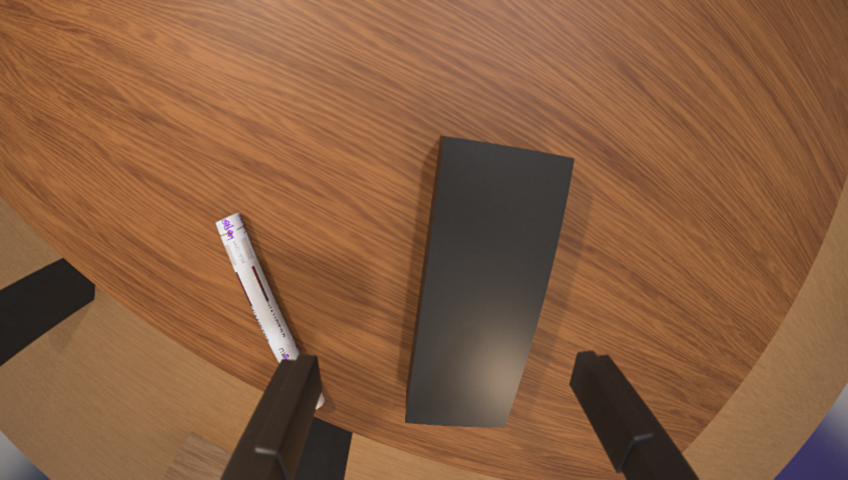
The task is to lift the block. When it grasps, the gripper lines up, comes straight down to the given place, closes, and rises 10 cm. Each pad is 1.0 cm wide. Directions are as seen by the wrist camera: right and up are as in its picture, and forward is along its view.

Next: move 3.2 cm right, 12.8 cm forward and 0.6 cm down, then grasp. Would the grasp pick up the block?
No.

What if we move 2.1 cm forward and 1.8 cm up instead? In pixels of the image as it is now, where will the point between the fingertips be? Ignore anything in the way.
(446, 303)

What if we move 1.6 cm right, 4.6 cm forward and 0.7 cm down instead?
(480, 350)
